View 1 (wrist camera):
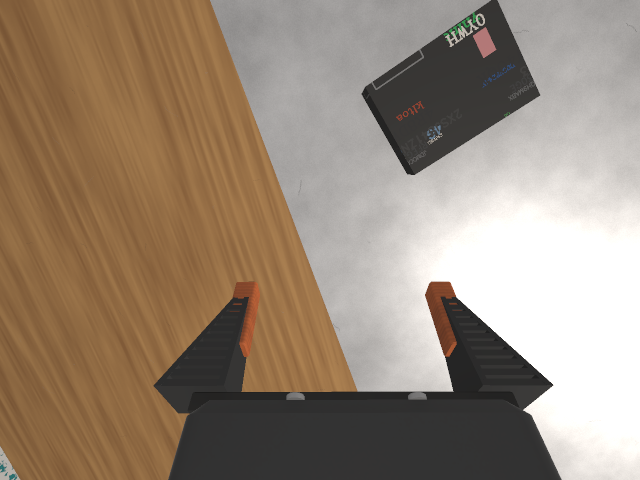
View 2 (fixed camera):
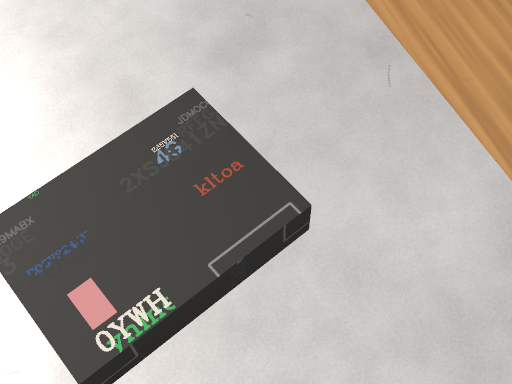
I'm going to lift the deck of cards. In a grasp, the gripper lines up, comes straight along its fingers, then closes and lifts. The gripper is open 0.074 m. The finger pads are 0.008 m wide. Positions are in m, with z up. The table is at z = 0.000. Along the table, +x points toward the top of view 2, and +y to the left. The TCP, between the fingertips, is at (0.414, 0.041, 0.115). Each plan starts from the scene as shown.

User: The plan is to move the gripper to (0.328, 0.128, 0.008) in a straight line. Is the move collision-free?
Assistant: No

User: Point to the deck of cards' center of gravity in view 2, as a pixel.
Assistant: (147, 230)

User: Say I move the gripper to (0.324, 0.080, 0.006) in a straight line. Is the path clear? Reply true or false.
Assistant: false

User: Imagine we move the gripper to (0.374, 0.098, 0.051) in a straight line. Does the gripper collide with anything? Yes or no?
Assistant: No
